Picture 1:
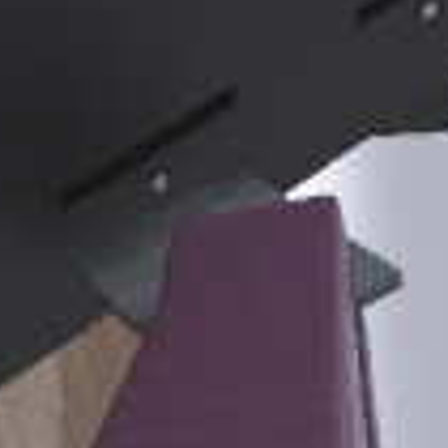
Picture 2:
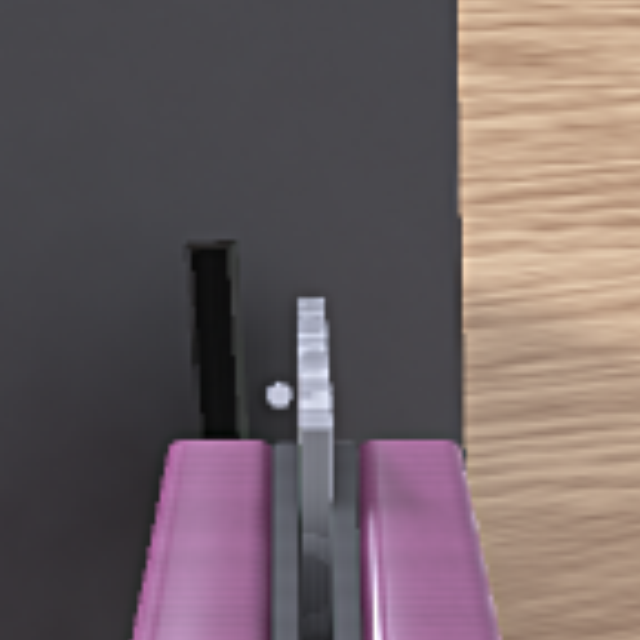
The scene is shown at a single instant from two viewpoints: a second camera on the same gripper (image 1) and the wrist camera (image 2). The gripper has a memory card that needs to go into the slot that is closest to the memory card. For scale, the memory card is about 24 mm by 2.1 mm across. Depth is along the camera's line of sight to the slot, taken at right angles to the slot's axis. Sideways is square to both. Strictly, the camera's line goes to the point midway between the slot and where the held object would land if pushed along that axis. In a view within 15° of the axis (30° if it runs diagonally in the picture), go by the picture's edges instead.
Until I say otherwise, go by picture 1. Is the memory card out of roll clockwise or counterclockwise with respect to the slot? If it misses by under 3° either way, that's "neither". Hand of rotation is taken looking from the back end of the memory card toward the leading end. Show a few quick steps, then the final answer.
Across its leading end, its midline runs from (68, 264) to (244, 176)
Matched to the slot, that would run from (69, 267) to (244, 174)
So it's rolled about 2° clockwise
=> neither

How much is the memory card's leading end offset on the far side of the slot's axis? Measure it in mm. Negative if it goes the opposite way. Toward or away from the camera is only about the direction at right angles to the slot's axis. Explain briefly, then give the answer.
Picture 1: leading end at (158, 219), slot at (153, 150)
Picture 2: leading end at (309, 437), slot at (220, 401)
Let g be the gap along the axis, d the offset away from picture 1's camera, and s the offset downward in picture 1
s ≈ 5.8 mm
In picture 1 it looks 5.4 mm out along the axis: 0.79 g + 0.62 d - 0.02 s = 5.4
In picture 2 it looks -1.3 mm across the axis (down is positive): -0.9 d + 0.44 s = -1.3
Solving: g = 3.6 mm, d = 4.3 mm
=> 4.3

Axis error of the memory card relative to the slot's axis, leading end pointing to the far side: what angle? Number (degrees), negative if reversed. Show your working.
If it were straight, the memory card would be seen about 54° from end-on
It's seen about 34° from end-on
Its back end leans 54 - 34 = 20° to the near side, so its leading end points to the far side
=> 20

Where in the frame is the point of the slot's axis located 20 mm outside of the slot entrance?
(268, 243)

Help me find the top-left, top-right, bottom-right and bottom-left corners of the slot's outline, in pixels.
(63, 195), (234, 88), (236, 109), (68, 215)

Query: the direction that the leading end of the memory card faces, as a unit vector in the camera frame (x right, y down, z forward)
[-0.52, -0.41, 0.75]

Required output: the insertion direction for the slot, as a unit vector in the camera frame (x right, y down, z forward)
[-0.67, -0.56, 0.49]

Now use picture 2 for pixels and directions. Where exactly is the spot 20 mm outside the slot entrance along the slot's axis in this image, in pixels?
(295, 446)

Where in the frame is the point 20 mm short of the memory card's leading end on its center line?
(312, 529)

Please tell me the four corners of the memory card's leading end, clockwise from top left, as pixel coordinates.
(297, 296), (323, 296), (321, 568), (296, 568)

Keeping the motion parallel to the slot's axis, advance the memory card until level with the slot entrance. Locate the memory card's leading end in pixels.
(296, 429)

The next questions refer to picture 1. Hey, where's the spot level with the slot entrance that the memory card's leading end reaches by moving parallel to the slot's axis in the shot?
(139, 203)

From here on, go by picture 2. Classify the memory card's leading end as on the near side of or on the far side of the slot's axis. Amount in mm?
7.1 mm to the far side

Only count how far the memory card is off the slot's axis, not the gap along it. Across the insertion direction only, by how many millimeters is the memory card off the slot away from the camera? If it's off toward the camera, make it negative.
+7.1 mm
